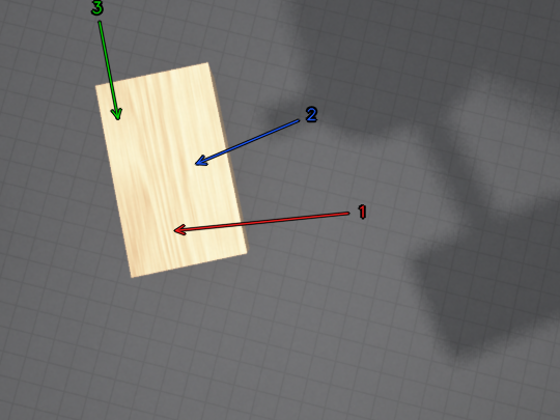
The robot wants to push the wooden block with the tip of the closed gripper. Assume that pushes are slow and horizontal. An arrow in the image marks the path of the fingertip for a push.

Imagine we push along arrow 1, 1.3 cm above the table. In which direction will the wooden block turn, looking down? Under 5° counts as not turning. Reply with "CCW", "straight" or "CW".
CW
